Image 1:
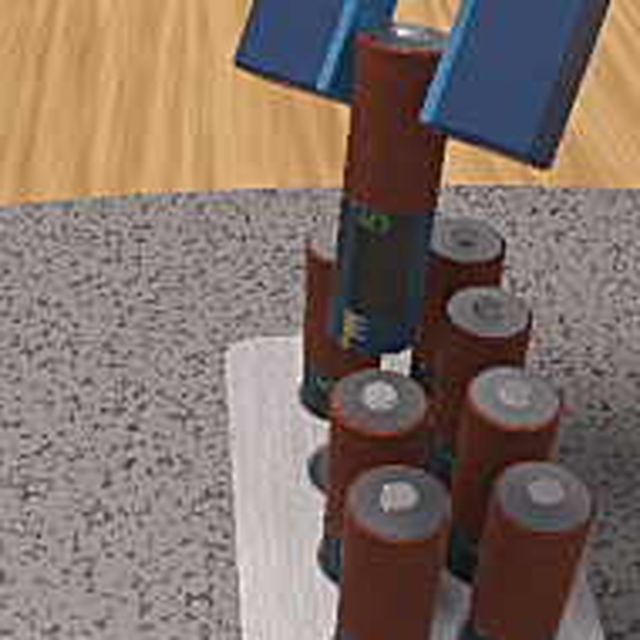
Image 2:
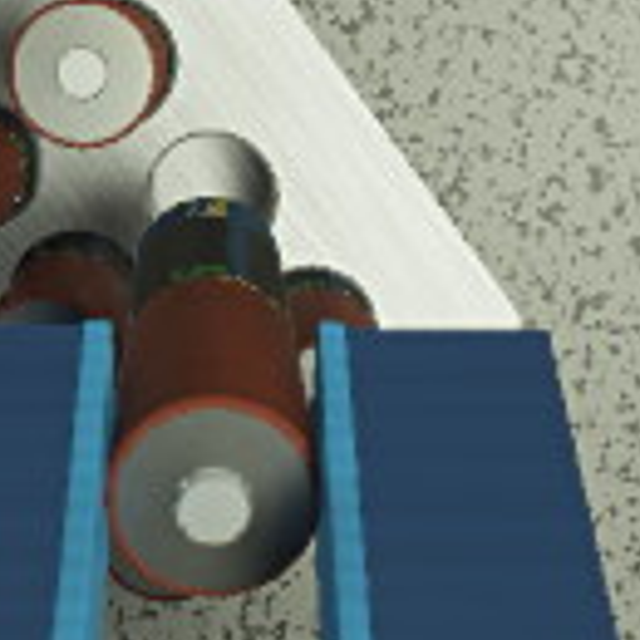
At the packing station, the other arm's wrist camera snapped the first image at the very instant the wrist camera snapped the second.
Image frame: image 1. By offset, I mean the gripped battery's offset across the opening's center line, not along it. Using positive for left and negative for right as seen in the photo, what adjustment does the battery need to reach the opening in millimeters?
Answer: +1.6 mm
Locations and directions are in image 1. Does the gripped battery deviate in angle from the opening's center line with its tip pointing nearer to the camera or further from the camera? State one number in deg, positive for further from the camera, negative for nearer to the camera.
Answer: -7.4
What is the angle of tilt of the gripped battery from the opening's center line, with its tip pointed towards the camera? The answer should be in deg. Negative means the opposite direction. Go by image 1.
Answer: 7.4
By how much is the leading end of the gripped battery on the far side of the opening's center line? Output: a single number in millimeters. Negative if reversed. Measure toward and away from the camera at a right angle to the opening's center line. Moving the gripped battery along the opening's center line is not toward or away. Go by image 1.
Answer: 2.7
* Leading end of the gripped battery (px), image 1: (371, 333)
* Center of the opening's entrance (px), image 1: (352, 469)
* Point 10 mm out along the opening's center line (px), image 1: (355, 428)
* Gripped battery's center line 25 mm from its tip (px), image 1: (390, 193)
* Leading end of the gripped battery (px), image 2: (208, 265)
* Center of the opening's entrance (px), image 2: (211, 198)
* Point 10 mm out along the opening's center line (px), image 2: (211, 209)
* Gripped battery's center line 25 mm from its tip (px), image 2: (210, 359)
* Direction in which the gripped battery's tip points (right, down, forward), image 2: [-0.02, -0.23, 0.97]
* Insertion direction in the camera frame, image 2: [-0.01, -0.09, 1.00]
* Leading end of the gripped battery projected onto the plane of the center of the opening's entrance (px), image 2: (209, 224)
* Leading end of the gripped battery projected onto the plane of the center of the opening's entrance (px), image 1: (362, 459)
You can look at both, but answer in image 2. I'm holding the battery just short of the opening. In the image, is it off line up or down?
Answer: down
